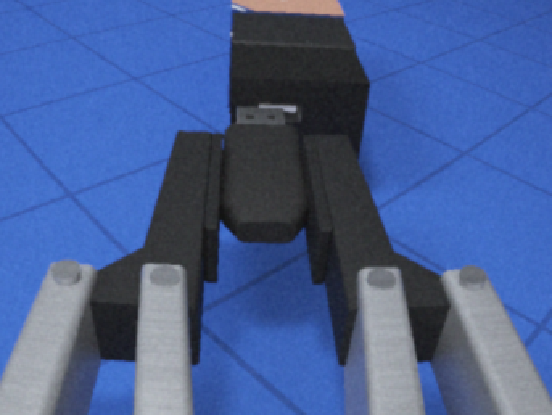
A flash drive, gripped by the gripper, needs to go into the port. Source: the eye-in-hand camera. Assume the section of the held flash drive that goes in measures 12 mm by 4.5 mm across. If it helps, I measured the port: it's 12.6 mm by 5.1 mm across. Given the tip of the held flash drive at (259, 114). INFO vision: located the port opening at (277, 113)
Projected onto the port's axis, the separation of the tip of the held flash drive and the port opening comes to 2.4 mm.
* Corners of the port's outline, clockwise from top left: (254, 103), (302, 105), (300, 122), (252, 120)
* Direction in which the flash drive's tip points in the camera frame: [-0.03, -0.42, 0.91]
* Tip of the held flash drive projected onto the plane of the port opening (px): (259, 110)

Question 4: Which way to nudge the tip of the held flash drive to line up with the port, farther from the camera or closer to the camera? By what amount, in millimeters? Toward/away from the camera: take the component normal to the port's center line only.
Farther, 1 mm

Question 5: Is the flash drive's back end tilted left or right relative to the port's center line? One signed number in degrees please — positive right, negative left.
0

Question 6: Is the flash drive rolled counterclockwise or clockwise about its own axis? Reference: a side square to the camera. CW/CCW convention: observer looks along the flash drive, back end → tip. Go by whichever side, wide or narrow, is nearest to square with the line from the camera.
Clockwise
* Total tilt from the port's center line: 0°
